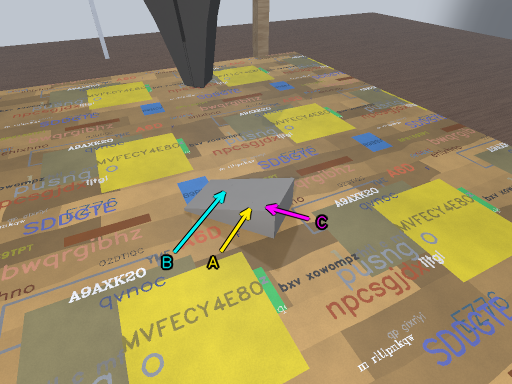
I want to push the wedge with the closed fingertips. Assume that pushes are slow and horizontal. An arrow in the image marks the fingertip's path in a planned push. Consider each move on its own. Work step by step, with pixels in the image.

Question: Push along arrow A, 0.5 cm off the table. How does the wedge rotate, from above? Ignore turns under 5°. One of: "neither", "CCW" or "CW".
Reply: Center of mass: (250, 202)
Path: (221, 250) to (249, 209)
Looking along the push, its line passes 0.1 cm right of the center of mass.
That leaves almost no lever to turn it.
Answer: neither

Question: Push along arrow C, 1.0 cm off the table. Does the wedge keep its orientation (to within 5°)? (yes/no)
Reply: Center of mass: (250, 202)
Path: (307, 218) to (267, 207)
The line of the push goes through the center of mass.
That leaves almost no lever to turn it.
Answer: yes
